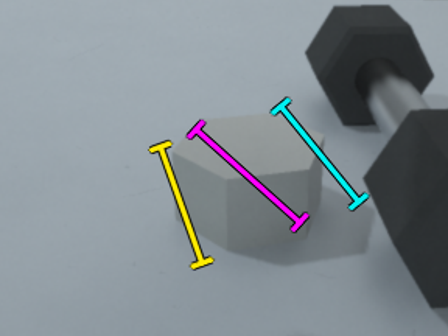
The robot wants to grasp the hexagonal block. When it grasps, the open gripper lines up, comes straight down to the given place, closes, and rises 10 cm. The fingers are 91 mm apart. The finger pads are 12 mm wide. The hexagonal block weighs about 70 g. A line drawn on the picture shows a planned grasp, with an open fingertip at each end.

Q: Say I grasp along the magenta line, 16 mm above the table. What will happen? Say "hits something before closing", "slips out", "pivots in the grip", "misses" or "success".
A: success
